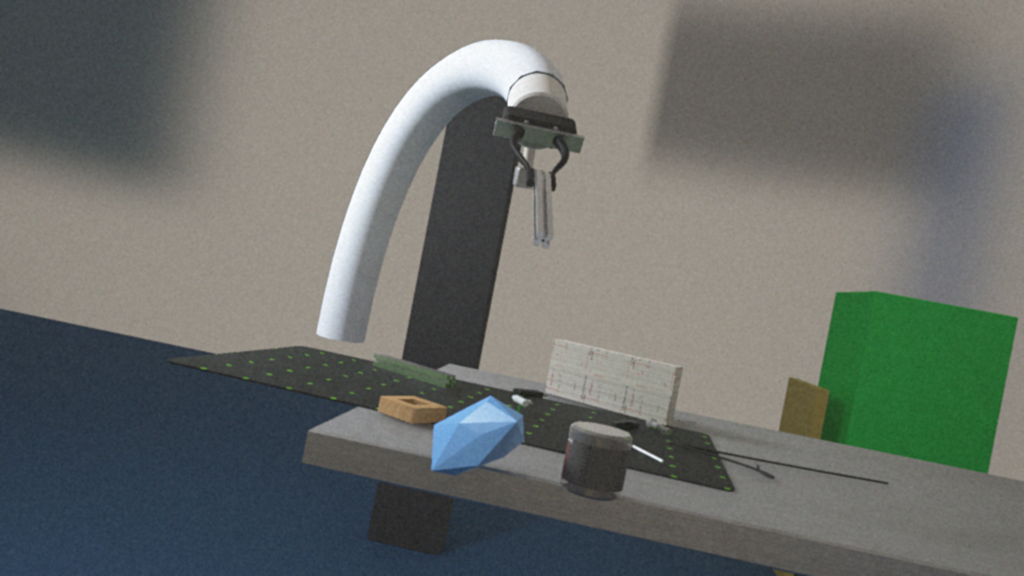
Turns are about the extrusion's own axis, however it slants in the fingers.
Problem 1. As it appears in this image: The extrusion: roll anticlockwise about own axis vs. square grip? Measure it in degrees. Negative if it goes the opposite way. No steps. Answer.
-7
